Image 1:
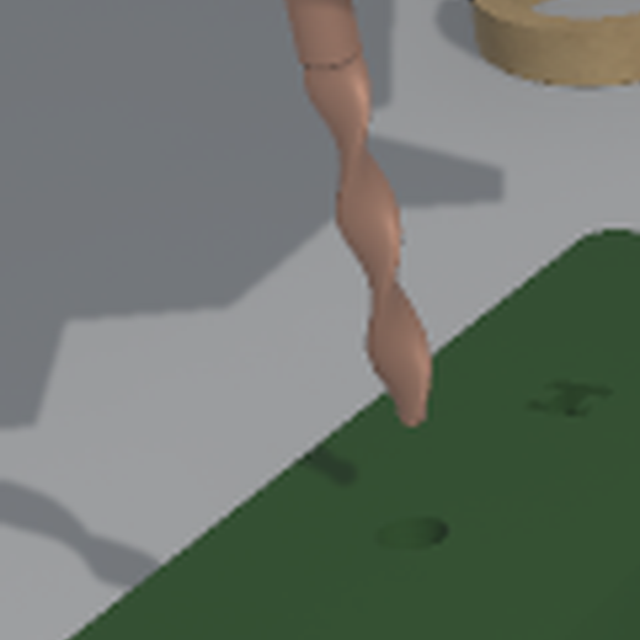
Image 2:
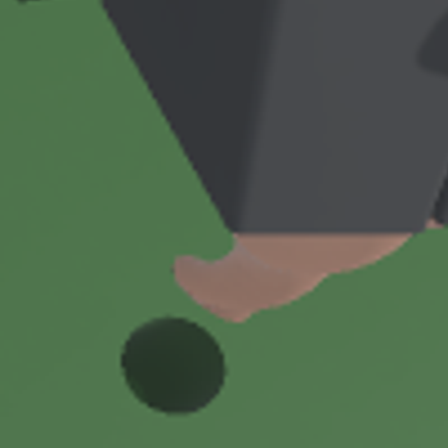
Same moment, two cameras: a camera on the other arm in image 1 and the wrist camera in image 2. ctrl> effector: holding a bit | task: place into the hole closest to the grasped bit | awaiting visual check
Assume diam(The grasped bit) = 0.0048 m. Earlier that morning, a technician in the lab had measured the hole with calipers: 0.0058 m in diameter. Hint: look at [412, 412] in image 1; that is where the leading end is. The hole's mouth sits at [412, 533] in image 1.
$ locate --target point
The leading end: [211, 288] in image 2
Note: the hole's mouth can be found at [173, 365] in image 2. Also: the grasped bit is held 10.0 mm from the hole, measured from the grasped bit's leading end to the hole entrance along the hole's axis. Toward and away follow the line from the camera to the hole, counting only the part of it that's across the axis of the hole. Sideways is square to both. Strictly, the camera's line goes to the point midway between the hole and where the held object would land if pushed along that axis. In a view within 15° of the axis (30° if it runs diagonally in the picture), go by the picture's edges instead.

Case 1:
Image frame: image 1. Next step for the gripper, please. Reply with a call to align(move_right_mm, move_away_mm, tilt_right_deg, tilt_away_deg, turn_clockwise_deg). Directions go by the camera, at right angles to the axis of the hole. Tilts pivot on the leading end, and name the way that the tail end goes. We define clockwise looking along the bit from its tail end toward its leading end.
align(-0.8, -2.2, 7, 1, 0)
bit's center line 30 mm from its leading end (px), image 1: [336, 79]
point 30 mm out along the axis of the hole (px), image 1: [382, 200]
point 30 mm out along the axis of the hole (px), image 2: [385, 233]
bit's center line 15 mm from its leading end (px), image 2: [293, 242]
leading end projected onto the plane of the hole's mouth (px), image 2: [154, 328]
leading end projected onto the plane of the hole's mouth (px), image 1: [422, 520]
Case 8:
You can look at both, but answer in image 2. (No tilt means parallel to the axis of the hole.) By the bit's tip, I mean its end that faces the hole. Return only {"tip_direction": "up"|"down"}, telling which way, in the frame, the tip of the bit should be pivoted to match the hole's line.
{"tip_direction": "down"}
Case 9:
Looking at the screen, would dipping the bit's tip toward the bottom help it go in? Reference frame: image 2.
Yes
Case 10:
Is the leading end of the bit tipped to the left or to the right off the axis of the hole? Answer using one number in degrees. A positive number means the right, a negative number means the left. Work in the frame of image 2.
+4
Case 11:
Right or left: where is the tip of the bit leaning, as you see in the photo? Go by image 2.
right
